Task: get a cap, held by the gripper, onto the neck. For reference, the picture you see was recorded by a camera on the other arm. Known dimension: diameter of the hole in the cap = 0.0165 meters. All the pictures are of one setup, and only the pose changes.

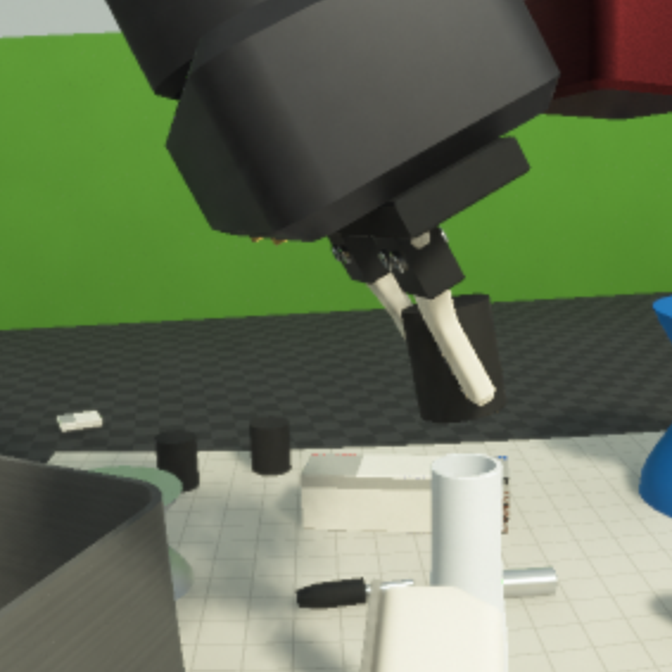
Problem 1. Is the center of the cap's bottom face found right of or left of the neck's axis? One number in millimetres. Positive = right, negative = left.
-0.7
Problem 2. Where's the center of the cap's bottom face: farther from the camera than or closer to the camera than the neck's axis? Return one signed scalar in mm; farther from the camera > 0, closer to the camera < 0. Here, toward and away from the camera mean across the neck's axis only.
11.2
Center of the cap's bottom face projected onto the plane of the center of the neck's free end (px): (463, 447)

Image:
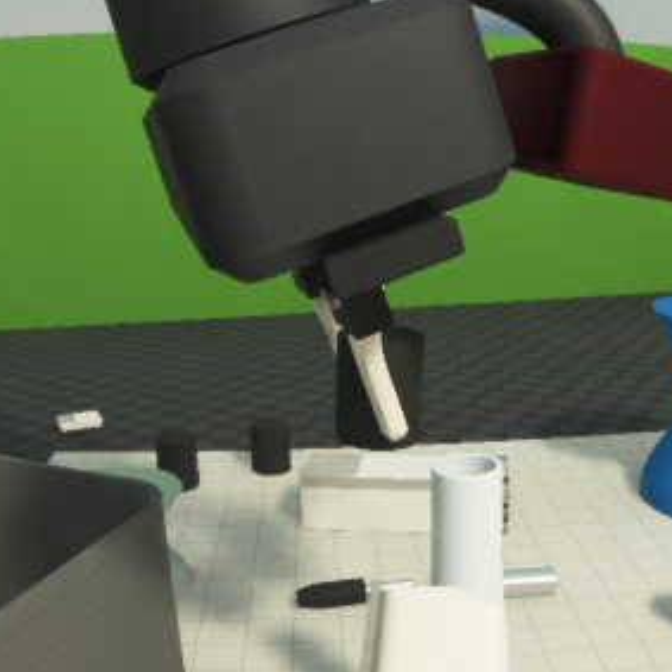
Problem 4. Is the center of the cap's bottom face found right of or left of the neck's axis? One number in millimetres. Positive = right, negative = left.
-19.6
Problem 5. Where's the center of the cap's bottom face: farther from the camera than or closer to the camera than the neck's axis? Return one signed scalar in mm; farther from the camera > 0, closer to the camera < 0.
15.4
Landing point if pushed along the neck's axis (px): (377, 441)

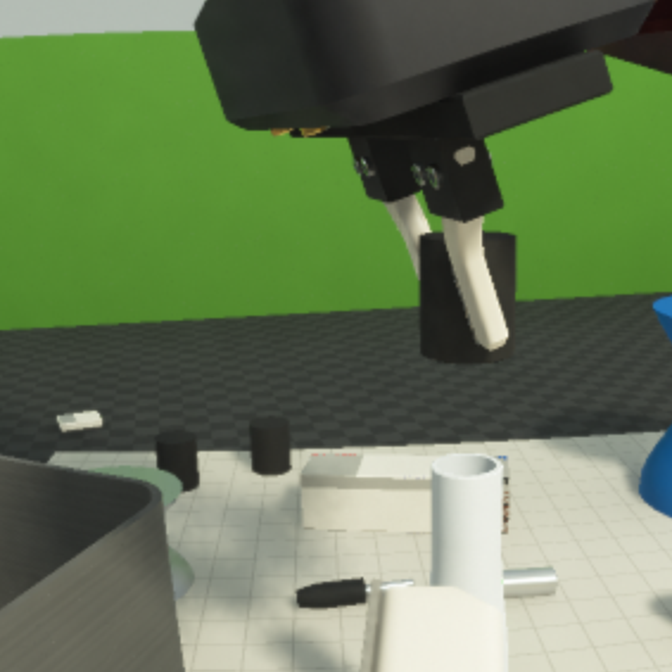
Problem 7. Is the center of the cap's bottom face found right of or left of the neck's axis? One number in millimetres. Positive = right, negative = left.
0.0
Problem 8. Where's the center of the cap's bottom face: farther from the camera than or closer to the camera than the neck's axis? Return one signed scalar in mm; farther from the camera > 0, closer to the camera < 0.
0.0
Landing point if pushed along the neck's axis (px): (466, 464)

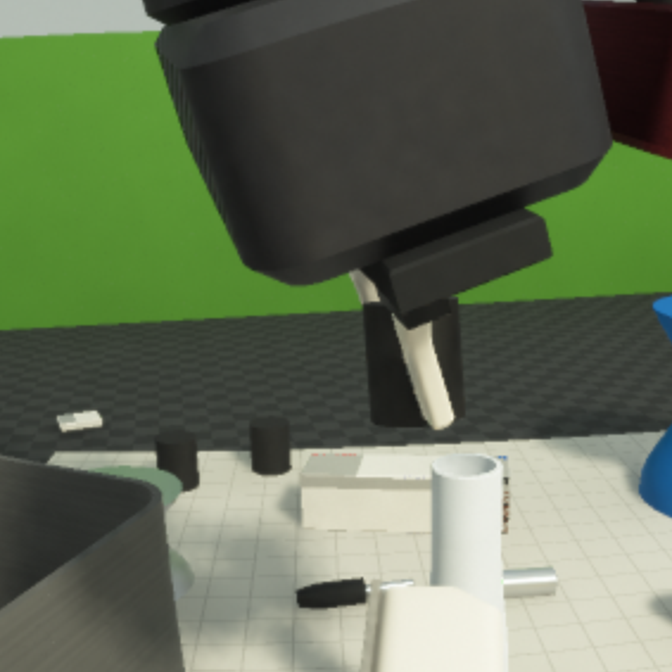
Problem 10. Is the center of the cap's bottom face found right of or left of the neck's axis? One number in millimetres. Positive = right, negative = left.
-10.1
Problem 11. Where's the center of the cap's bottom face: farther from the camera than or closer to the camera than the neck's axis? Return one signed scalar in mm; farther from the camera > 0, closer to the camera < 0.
-4.0
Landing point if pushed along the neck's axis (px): (419, 471)

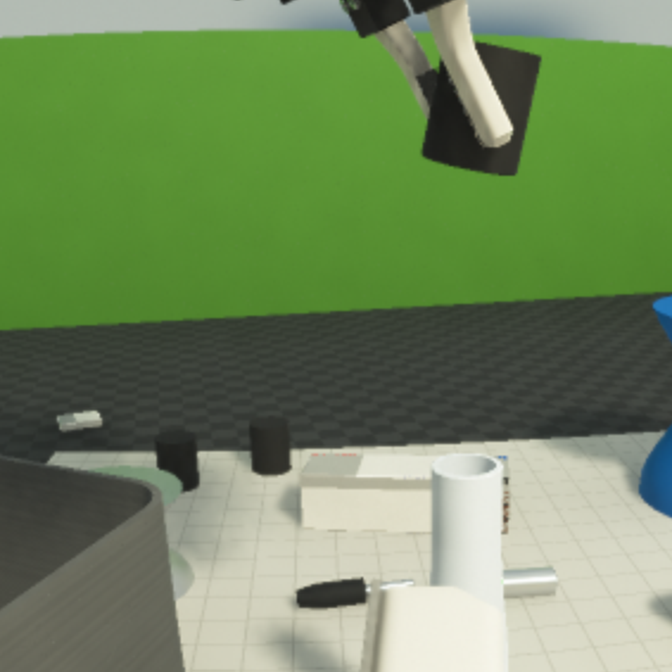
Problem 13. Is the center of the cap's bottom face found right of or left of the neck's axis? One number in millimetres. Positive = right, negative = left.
0.1
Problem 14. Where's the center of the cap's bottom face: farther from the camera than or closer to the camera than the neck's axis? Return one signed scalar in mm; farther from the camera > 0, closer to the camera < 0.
0.4
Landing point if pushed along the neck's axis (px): (467, 464)

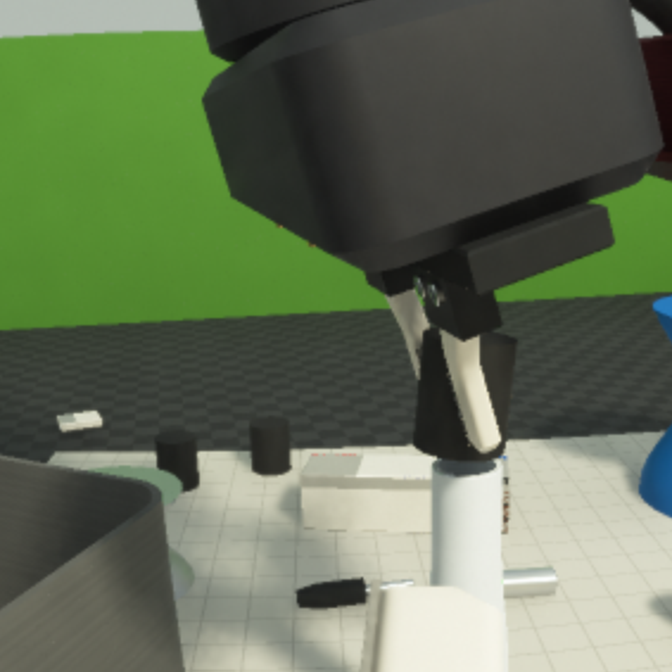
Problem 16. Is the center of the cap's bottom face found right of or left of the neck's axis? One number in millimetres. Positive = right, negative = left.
-1.8
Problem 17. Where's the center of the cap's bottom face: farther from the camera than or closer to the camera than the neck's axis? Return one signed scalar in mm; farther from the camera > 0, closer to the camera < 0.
-0.2
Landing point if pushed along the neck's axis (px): (458, 465)

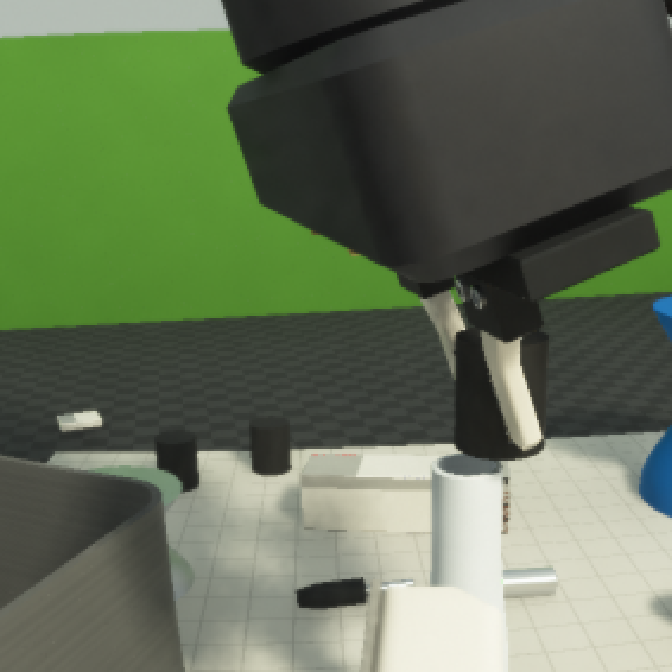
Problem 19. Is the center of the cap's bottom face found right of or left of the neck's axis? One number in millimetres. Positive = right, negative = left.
6.9
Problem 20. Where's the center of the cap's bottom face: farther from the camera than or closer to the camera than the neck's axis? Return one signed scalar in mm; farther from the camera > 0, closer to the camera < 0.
3.1
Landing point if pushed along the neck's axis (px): (499, 460)

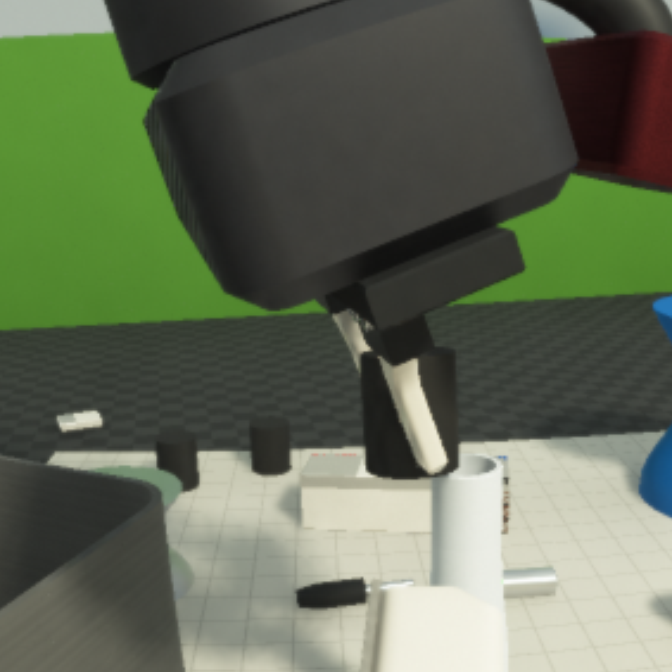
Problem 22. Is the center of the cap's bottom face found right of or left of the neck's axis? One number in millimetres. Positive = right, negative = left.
-11.4
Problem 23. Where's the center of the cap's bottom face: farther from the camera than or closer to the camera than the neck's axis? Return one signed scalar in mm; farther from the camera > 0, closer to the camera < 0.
-5.4
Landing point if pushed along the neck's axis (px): (412, 474)
